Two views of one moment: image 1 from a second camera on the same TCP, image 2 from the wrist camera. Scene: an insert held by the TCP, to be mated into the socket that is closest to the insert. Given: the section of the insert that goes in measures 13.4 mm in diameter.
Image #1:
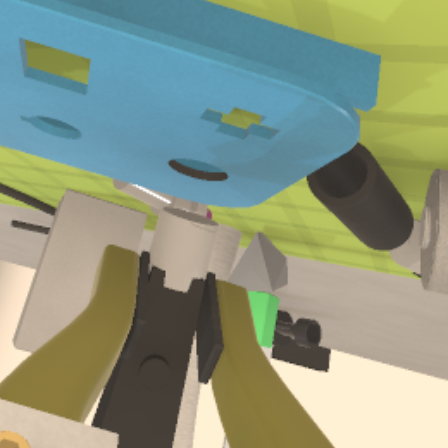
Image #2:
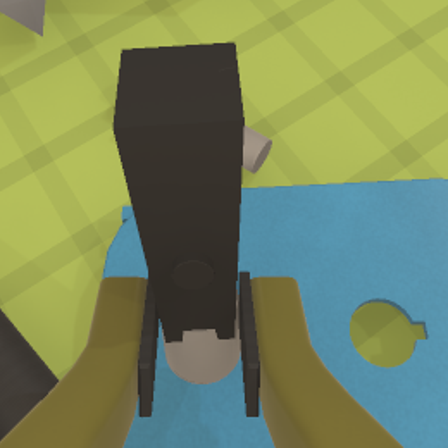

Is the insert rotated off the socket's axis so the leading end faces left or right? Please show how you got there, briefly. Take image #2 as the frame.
Leading end at (203, 350)
50 mm back along its center line: (183, 131)
If it were straight, that would be at (193, 241)
The difference has a component of 12.1 px left
At about 7.5 px/mm, that's 12.1 / 7.5 = 1.6 mm
Its rear end leans asin(1.6 / 50) = 2° that way, so its leading end points right
=> Right

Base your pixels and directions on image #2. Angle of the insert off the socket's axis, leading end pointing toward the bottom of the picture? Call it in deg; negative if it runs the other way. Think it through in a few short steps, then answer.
Leading end at (203, 350)
50 mm back along its center line: (183, 131)
If it were straight, that would be at (193, 241)
The difference has a component of 120.3 px toward the top of the picture
At about 6.9 px/mm, that's 120.3 / 6.9 = 17.4 mm
Its rear end leans asin(17.4 / 50) = 20° that way, so its leading end points toward the bottom of the picture
=> 20

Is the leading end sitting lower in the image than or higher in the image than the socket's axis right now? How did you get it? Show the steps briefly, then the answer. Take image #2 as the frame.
Leading end at (203, 350), socket at (203, 341)
Gap along the axis ≈ 11.9 mm
Pushed straight in, it lands at (204, 367)
Its miss has a component of 26.7 px toward the bottom of the picture
Scale that way ≈ 5.55 px/mm
Offset = 26.7 / 5.55 = 4.8 mm
=> Lower
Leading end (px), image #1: (190, 216)
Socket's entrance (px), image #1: (197, 170)
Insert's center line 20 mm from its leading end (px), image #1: (165, 306)
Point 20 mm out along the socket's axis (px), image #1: (177, 255)
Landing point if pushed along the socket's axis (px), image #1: (202, 165)

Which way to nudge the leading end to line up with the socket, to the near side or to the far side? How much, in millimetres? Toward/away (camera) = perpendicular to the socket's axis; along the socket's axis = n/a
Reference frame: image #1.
4.8 mm to the far side

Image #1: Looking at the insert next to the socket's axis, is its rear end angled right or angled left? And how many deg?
2 deg left
